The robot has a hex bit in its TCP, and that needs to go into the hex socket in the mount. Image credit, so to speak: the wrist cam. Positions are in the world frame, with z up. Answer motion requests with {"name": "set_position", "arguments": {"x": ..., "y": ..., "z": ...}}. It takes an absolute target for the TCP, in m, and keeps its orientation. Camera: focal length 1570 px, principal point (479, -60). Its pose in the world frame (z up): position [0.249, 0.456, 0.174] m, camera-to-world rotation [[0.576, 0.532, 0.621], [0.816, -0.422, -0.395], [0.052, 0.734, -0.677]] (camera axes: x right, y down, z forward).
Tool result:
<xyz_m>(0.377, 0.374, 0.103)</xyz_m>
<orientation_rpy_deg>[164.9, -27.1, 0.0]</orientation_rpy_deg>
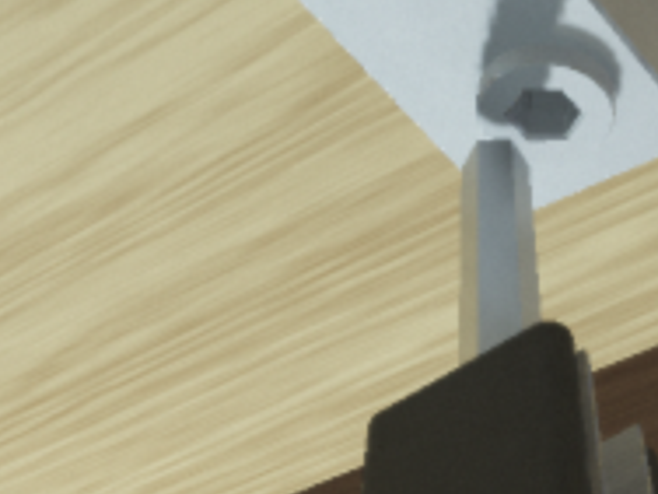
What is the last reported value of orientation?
[164.9, -27.1, 0.0]

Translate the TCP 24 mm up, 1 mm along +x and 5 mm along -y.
{"name": "set_position", "arguments": {"x": 0.378, "y": 0.369, "z": 0.127}}

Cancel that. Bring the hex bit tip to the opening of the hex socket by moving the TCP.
{"name": "set_position", "arguments": {"x": 0.377, "y": 0.383, "z": 0.098}}
